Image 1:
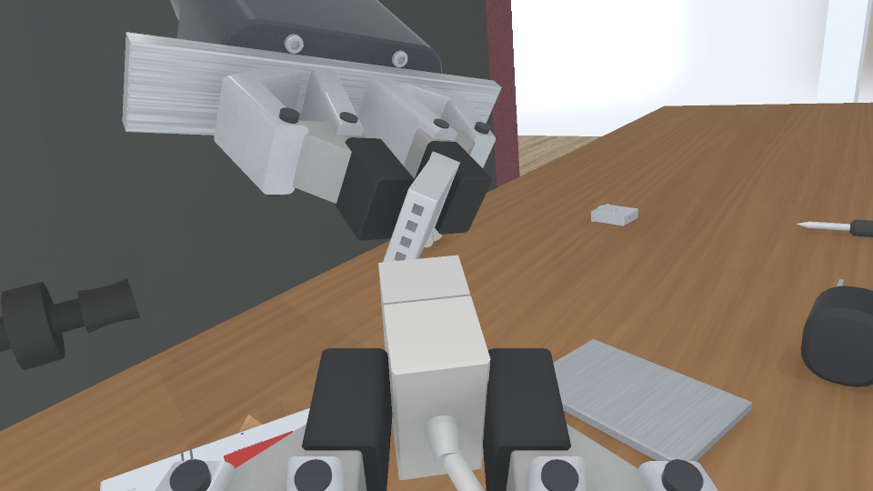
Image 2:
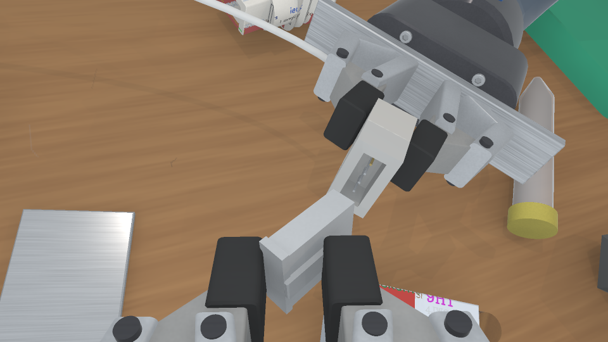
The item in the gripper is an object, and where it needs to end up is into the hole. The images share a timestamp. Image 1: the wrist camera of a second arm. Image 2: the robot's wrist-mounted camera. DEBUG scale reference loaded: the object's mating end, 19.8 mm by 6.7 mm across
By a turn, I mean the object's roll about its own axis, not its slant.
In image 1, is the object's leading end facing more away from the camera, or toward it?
Toward

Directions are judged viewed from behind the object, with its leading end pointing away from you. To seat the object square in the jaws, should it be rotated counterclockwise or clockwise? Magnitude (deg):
2 degrees clockwise

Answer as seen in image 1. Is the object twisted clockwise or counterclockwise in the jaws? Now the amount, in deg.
2 degrees clockwise

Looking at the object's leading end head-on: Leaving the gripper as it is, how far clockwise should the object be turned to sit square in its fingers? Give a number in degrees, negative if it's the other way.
-2
